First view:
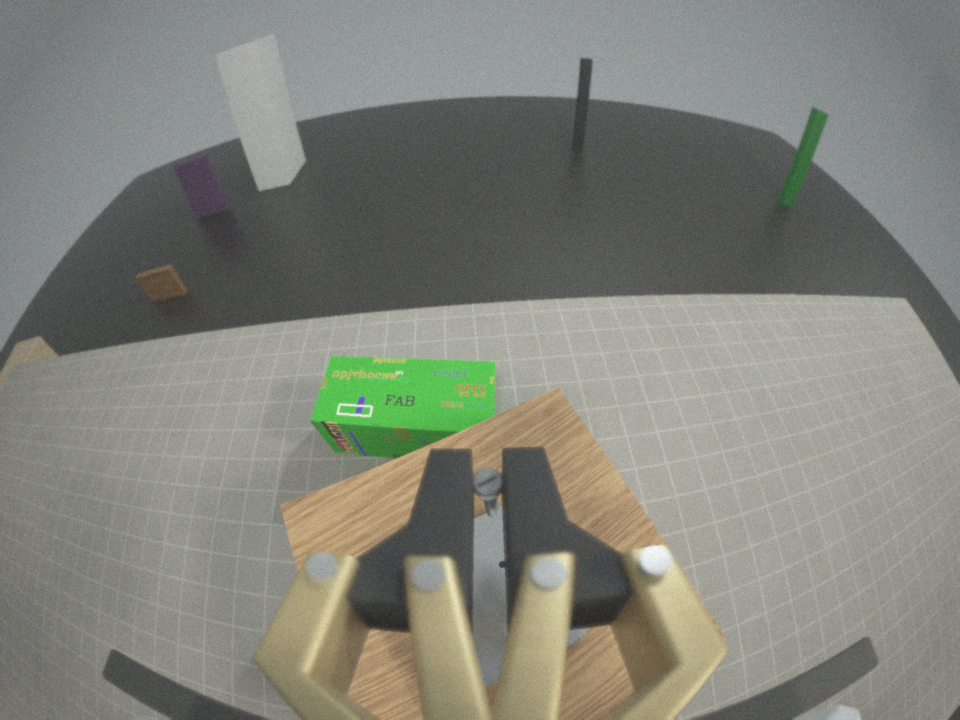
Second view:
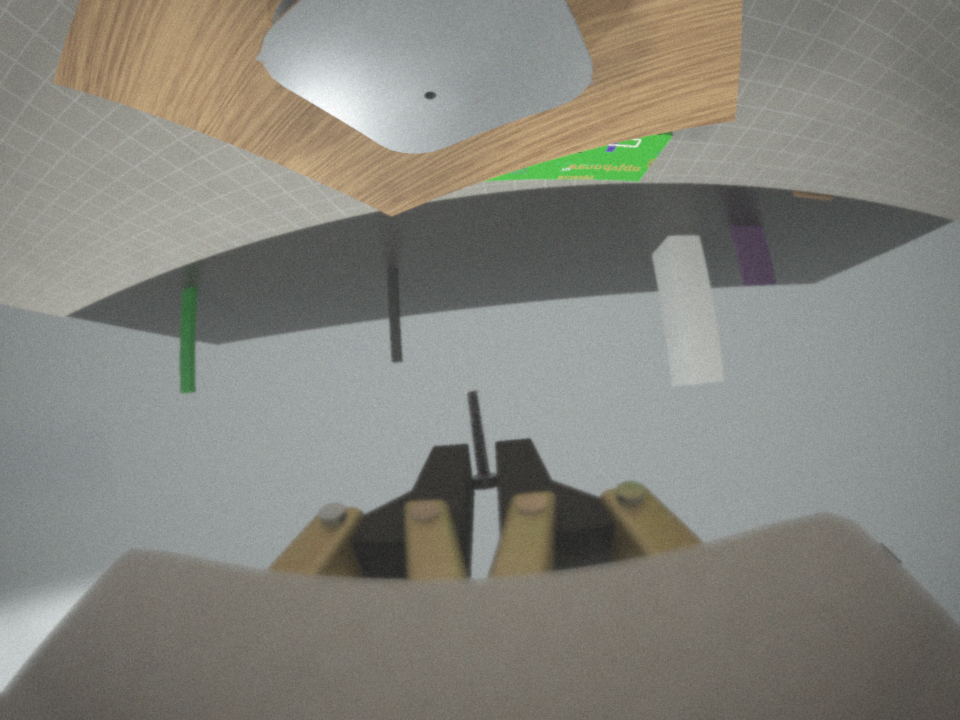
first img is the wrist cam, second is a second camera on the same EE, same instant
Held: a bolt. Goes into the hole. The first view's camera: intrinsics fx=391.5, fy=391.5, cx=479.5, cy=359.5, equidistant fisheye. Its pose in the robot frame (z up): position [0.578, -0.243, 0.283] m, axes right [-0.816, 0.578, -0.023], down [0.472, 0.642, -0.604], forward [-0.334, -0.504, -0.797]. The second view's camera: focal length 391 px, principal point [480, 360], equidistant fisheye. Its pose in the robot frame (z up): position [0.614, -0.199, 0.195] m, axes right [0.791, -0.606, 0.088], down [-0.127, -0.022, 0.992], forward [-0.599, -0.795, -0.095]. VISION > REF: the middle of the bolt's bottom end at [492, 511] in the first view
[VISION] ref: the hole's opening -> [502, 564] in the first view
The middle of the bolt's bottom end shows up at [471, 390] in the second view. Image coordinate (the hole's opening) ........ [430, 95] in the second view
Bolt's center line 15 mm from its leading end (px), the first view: [489, 491]
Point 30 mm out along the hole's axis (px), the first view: [505, 553]
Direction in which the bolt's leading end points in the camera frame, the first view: [0.08, 0.61, 0.79]
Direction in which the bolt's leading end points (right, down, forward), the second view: [-0.14, -0.99, 0.08]
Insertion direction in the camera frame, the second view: [-0.09, -0.99, 0.09]
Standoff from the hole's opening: 76.1 mm
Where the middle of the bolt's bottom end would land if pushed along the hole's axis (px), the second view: [448, 100]
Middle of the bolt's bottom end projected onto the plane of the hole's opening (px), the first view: [491, 557]

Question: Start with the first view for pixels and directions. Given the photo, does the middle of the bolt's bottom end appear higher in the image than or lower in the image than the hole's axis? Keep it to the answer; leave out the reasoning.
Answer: Higher

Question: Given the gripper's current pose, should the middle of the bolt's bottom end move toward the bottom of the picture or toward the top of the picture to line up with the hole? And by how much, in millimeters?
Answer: 2.9 mm down

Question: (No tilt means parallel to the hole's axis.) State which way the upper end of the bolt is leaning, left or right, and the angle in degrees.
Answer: Left, 3 degrees

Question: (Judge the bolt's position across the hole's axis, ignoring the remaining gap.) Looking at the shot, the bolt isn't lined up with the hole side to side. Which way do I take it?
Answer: Right

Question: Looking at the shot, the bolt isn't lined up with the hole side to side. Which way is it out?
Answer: Left

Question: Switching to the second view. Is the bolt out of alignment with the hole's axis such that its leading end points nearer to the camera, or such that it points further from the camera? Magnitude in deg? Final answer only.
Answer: 1° nearer

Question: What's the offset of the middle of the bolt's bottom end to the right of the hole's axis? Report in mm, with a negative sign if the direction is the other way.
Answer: 4.7

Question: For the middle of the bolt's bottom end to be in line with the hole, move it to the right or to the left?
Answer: Left
